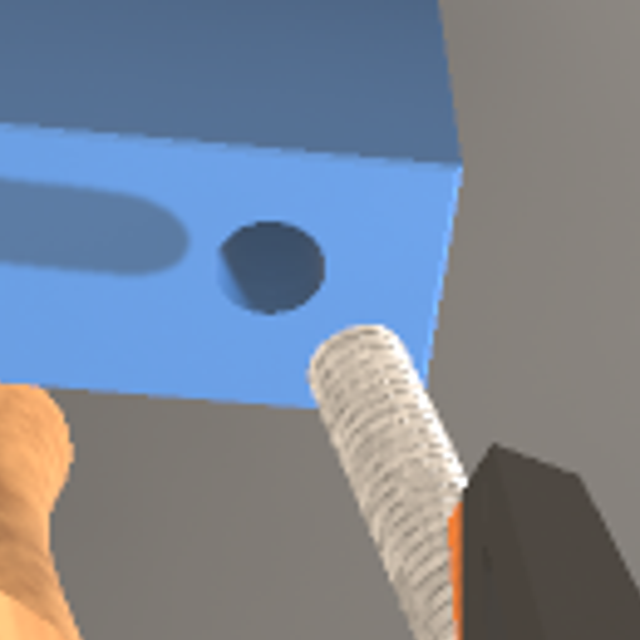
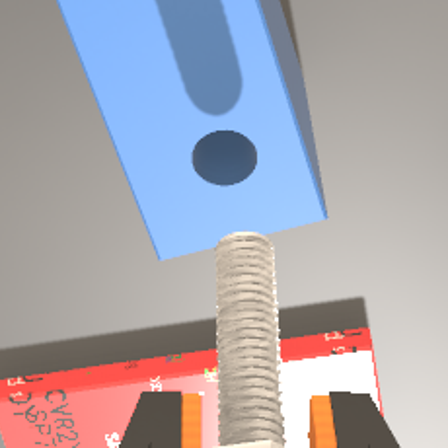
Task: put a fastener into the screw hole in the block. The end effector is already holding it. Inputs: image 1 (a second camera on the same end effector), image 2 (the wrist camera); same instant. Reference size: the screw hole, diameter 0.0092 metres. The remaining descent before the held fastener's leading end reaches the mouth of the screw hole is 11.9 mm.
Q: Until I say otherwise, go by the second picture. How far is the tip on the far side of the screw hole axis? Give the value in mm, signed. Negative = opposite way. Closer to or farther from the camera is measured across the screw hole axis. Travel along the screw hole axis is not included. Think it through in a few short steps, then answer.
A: The second picture: tip at (244, 247), screw hole at (224, 158)
The first picture: tip at (354, 360), screw hole at (269, 268)
Let g be the gap along the axis, d the offset away from the second picture's camera, and s the offset to the right in the second picture
s ≈ 2.1 mm
In the second picture it looks 11.8 mm out along the axis: 0.55 g + 0.84 d - 0.01 s = 11.8
In the first picture it looks 6.7 mm across the axis (right is positive): 0.94 d + 0.33 s = 6.7
Solving: g = 11.7 mm, d = 6.4 mm
=> 6.4

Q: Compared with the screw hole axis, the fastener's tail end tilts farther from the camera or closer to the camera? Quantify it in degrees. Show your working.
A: Tip at (244, 247)
20 mm back along its center line: (249, 387)
If it were straight, that would be at (251, 353)
The difference has a component of 40.3 px farther from the camera
At about 6.48 px/mm, that's 40.3 / 6.48 = 6.2 mm
Its tail end leans asin(6.2 / 20) = 18° that way, so its tip points closer to the camera
=> 18 degrees farther

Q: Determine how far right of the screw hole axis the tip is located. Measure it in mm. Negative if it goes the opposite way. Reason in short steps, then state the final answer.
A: Tip at (244, 247), screw hole at (224, 158)
Gap along the axis ≈ 11.9 mm
Pushed straight in, it lands at (241, 195)
Its miss has a component of 14.7 px right
Scale that way ≈ 7.08 px/mm
Offset = 14.7 / 7.08 = 2.1 mm
=> 2.1
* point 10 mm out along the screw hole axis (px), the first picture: (268, 343)
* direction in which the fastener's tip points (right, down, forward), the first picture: [-0.31, -0.49, 0.81]
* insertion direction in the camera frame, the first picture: [-0.03, -0.40, 0.92]
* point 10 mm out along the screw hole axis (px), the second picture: (226, 200)
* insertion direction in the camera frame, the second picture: [0.00, -0.42, 0.91]
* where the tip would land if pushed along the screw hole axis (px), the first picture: (350, 270)

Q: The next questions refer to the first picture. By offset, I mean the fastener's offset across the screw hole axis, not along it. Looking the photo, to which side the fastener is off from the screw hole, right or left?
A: Right
